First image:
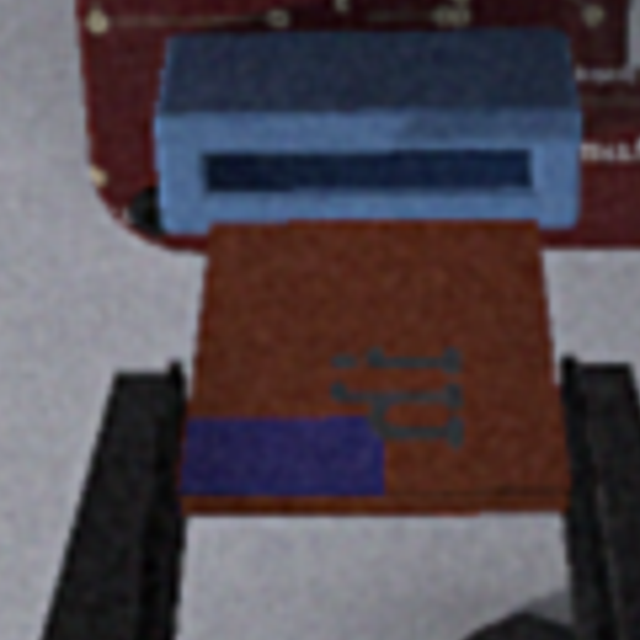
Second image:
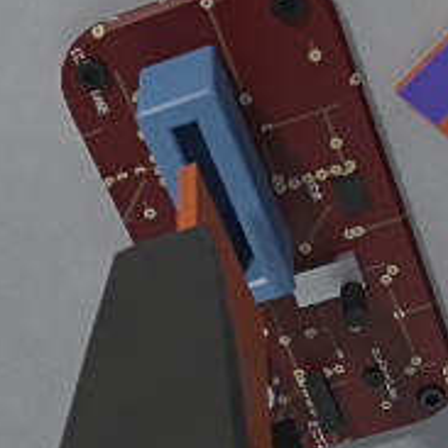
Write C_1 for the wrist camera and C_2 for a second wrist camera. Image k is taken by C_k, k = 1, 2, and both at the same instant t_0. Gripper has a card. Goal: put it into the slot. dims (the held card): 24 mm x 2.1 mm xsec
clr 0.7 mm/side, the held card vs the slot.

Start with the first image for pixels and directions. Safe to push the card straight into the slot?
Yes. It's lined up and straight, so slide it straight in.
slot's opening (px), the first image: [369, 173]
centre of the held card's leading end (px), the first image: [374, 229]
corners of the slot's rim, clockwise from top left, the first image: [203, 156], [534, 152], [533, 190], [205, 195]
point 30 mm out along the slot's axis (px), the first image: [370, 406]
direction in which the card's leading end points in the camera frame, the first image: [0.04, -0.53, 0.85]
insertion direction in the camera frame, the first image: [0.03, -0.53, 0.85]
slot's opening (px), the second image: [219, 208]
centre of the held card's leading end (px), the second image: [222, 244]
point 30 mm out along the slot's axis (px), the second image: [222, 345]
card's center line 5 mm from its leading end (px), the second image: [223, 265]
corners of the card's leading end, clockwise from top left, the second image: [179, 167], [195, 162], [262, 315], [247, 320]
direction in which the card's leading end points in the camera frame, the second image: [0.03, -0.52, 0.85]
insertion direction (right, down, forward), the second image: [0.03, -0.53, 0.85]
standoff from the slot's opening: 8.5 mm
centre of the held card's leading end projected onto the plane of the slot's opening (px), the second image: [221, 209]
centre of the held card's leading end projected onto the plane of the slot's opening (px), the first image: [373, 171]
